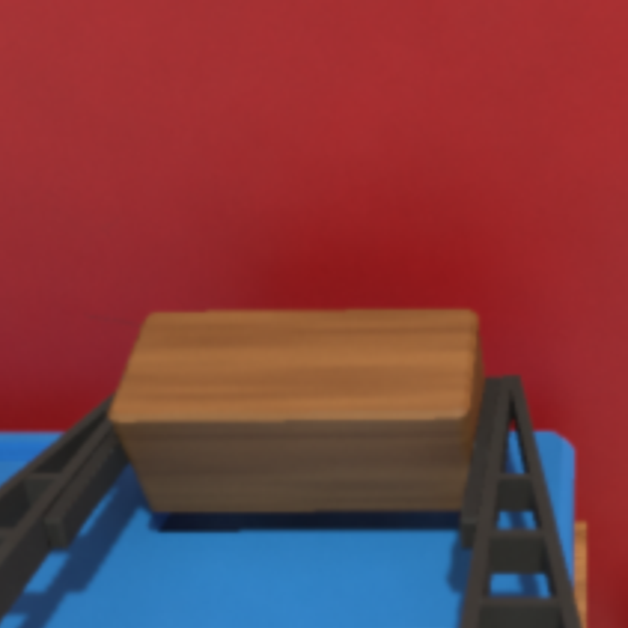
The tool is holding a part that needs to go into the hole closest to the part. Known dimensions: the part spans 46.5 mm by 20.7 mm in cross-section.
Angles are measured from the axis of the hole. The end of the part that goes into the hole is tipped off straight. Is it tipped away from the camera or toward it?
away
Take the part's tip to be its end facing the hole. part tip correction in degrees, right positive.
-6
